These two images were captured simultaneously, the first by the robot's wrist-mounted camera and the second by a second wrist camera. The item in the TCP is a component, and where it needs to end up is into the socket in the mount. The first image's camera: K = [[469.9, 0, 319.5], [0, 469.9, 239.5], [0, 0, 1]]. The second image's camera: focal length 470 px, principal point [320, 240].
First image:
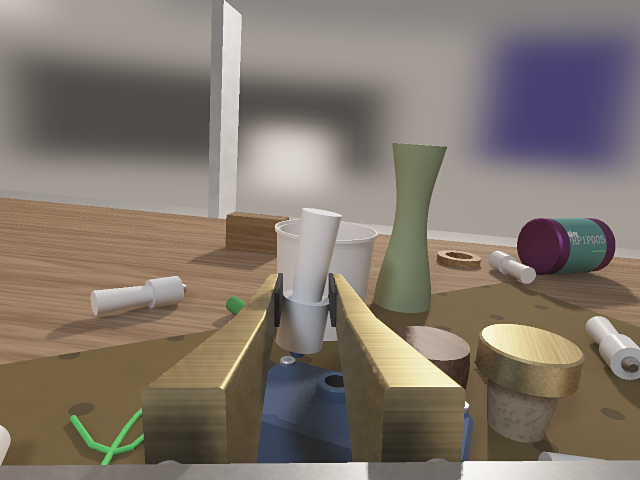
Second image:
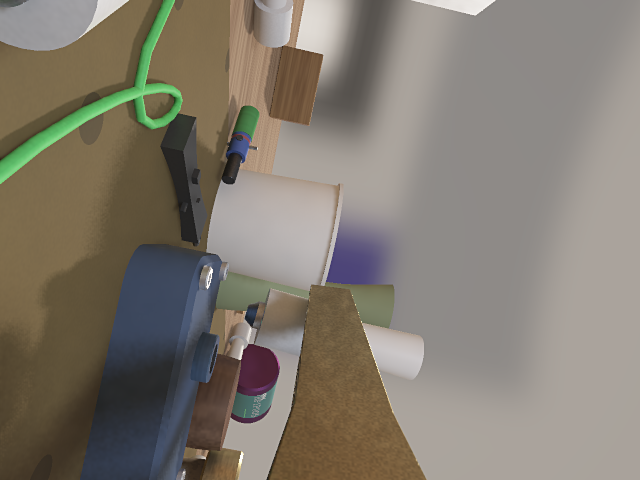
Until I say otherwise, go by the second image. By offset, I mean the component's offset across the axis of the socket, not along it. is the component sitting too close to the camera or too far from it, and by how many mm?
too close to the camera, 5.0 mm

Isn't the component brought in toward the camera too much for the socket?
Yes

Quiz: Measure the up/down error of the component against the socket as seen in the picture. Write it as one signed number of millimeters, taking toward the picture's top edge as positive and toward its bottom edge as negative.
+16.2 mm

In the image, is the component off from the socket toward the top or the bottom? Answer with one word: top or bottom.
top

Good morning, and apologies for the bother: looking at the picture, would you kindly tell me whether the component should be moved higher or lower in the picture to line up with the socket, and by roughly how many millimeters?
Lower, by 16.2 mm

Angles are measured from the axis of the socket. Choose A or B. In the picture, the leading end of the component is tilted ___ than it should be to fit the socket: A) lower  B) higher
B

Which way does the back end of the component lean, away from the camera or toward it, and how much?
Away from the camera, 5 degrees.

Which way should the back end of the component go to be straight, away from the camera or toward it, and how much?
Toward the camera, 5 degrees.
